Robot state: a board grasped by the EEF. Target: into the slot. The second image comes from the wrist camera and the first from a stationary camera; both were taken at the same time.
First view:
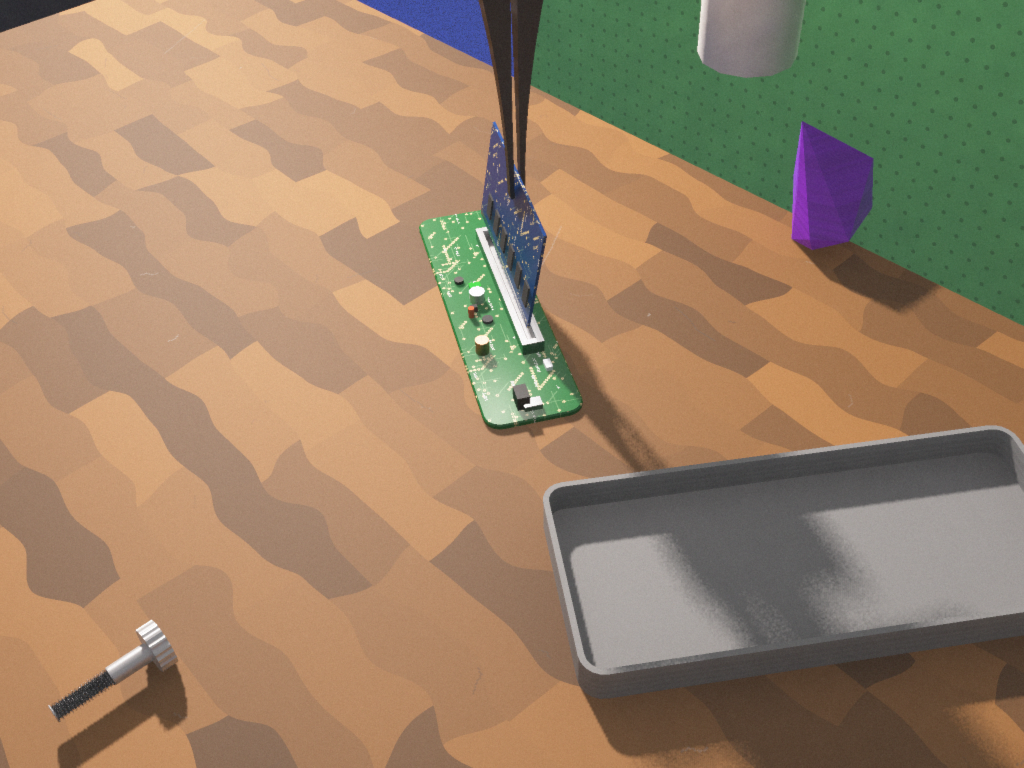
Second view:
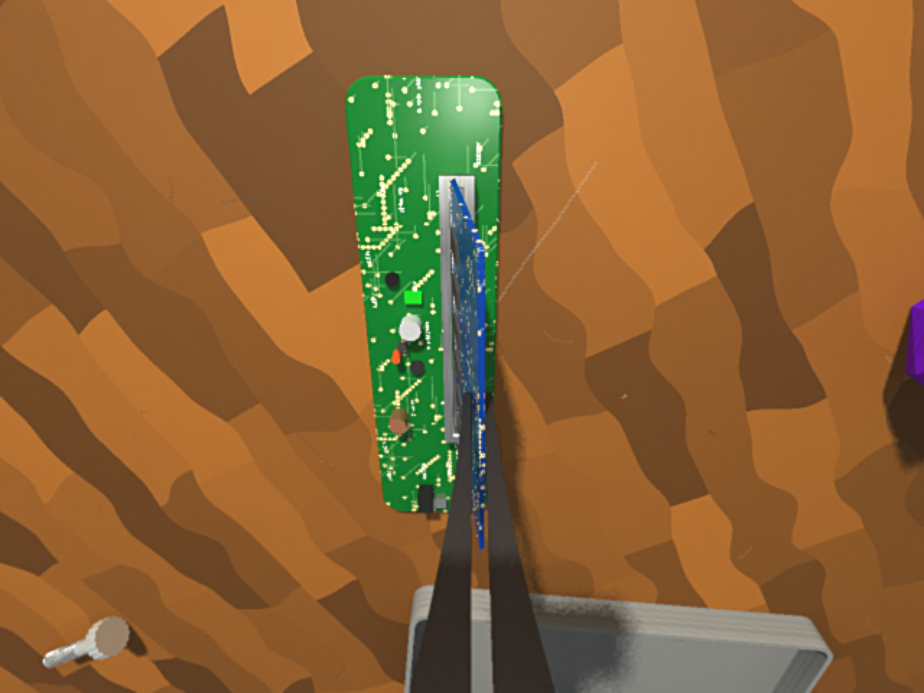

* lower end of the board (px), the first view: [503, 267]
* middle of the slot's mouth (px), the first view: [507, 281]
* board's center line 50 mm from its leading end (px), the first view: [515, 191]
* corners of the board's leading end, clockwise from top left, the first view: [481, 215], [484, 215], [528, 324], [525, 325]
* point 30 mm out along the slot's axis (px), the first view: [505, 234]
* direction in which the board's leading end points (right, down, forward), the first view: [-0.12, 0.68, 0.72]
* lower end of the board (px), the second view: [456, 315]
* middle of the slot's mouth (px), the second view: [457, 326]
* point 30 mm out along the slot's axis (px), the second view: [455, 366]
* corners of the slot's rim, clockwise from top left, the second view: [450, 189], [462, 189], [463, 434], [454, 434]
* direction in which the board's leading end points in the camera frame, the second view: [-0.12, -0.53, 0.84]
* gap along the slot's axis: 0.005 m
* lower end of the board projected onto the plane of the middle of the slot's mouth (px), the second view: [456, 310]
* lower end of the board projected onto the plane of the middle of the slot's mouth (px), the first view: [504, 274]
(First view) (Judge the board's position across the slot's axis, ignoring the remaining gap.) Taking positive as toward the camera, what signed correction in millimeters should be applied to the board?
+6 mm
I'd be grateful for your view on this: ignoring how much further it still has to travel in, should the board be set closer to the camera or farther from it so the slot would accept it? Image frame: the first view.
closer
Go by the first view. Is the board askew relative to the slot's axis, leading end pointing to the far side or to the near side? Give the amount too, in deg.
far side, 4°
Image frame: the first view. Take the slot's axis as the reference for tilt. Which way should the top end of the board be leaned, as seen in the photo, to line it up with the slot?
Left
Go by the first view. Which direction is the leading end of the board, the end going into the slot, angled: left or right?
left
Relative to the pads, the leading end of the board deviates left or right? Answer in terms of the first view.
left
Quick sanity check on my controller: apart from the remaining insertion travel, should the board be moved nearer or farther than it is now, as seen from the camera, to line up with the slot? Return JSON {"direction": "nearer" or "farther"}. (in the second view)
{"direction": "farther"}
